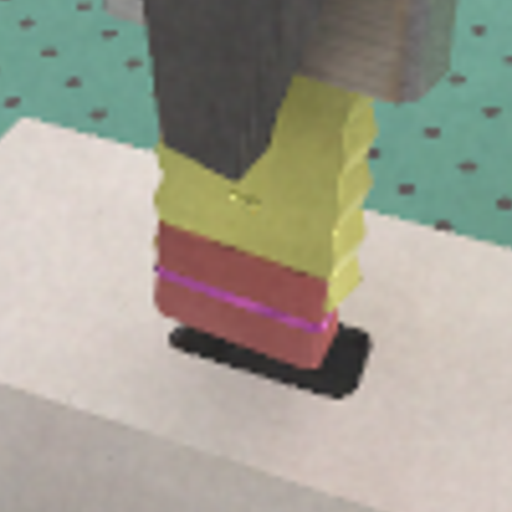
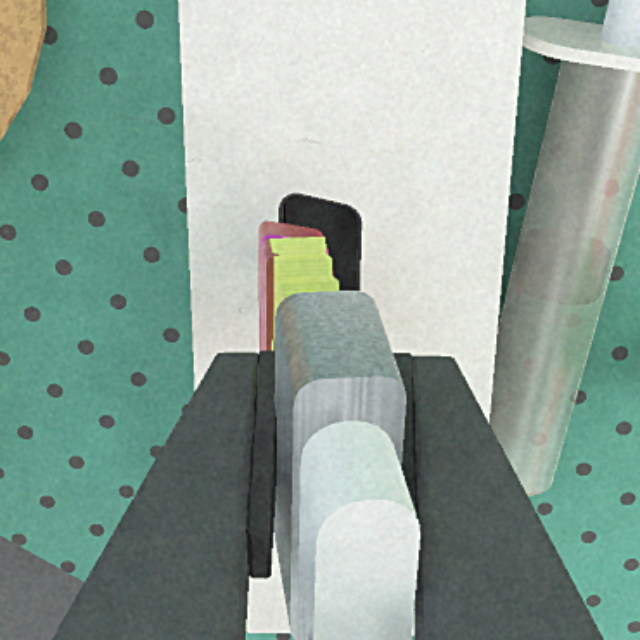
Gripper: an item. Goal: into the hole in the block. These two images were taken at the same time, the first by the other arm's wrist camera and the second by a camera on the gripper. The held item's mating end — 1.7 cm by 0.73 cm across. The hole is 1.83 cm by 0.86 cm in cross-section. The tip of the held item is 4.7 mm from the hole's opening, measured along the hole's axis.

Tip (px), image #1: [251, 323]
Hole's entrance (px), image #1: [276, 341]
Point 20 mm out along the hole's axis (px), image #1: [262, 167]
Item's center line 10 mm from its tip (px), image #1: [258, 229]
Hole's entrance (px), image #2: [319, 271]
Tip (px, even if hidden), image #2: [289, 284]
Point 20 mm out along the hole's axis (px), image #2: [316, 350]
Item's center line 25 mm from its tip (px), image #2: [317, 404]
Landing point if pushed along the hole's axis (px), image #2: [291, 267]
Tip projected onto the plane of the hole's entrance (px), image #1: [254, 362]

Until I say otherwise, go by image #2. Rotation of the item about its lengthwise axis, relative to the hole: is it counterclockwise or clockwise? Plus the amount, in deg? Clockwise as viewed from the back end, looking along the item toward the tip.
1 degree clockwise

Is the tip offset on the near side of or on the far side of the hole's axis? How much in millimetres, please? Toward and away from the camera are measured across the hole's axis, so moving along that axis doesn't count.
0.3 mm to the near side

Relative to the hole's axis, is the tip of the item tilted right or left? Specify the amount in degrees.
9 degrees left

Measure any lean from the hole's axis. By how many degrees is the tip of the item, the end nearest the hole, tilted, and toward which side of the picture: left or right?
9° to the left

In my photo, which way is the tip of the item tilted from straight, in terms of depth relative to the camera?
Toward the camera

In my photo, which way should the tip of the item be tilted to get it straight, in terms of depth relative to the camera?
Away from the camera

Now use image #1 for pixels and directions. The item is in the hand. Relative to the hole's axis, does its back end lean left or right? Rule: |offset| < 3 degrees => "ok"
Right

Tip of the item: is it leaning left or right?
Left.
